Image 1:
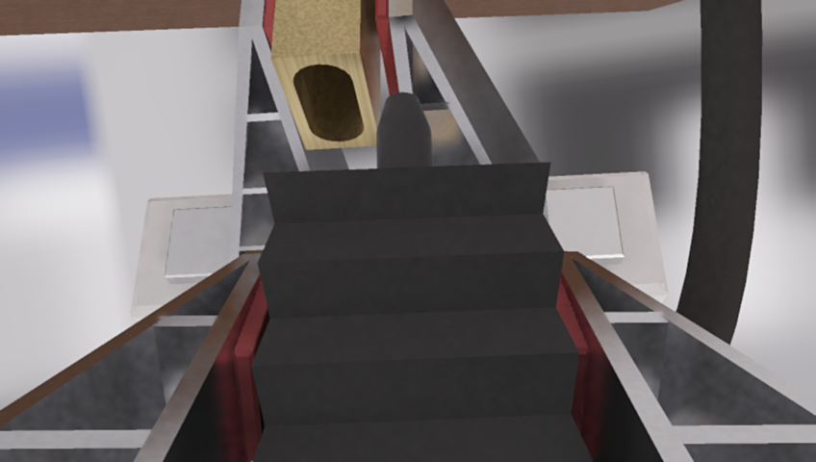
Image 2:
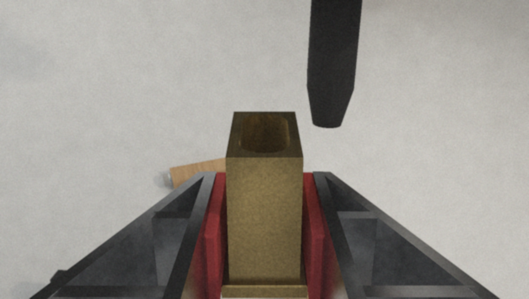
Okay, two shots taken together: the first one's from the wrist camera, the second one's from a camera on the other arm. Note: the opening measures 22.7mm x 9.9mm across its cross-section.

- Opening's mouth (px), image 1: (330, 105)
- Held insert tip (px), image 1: (402, 117)
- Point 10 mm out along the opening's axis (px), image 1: (328, 155)
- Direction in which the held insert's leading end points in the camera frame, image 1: [-0.04, -0.88, 0.47]
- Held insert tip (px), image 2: (326, 117)
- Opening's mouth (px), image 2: (264, 131)
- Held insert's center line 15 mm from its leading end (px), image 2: (331, 42)
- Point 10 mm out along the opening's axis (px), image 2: (264, 83)
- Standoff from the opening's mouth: 3.1 mm
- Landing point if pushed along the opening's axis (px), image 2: (325, 132)
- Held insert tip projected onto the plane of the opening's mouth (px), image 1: (402, 102)
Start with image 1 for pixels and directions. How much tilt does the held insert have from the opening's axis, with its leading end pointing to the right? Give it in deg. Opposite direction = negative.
-1
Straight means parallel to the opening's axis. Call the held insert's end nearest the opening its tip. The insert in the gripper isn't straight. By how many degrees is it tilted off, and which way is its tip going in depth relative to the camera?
2°, tip away from the camera
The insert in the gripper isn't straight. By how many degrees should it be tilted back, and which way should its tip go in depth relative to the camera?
2°, tip toward the camera
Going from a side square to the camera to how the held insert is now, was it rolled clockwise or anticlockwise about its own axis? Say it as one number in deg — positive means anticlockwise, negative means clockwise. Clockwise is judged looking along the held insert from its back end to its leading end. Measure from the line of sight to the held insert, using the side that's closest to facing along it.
-1
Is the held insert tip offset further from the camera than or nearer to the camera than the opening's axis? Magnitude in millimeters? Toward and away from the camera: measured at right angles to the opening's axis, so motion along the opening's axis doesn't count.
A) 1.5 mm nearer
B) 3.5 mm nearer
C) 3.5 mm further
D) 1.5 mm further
A
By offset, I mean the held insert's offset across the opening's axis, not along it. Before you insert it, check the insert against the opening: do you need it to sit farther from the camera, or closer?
Farther
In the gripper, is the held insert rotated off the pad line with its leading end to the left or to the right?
Left
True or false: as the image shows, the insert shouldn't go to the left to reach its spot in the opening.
False
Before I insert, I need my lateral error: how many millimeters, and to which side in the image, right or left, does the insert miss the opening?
12.3 mm, right
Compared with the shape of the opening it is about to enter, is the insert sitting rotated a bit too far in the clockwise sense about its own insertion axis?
Yes
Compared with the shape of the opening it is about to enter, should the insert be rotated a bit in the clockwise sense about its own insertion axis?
No
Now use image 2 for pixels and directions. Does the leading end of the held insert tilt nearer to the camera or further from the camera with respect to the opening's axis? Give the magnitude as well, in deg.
2 degrees nearer
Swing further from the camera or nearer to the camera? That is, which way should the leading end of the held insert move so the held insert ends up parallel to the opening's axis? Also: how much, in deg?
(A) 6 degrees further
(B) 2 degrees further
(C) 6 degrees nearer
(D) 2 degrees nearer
B
